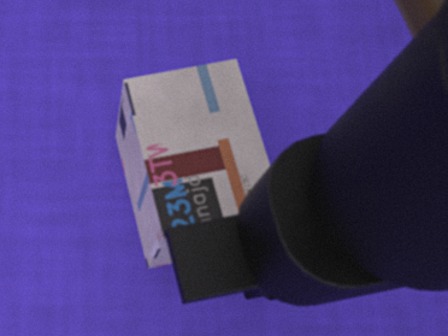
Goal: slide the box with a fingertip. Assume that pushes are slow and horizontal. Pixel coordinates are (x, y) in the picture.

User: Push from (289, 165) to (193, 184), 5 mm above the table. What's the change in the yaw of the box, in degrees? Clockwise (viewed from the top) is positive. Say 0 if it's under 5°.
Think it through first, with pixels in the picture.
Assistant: In the picture, it goes mostly left.
The center of mass is at (189, 170). Projected to the push's height, it's at (181, 186).
The push's line passes through the center of mass.
Pushing left, through the center of mass, slides it with almost no turn.
Answer: 0
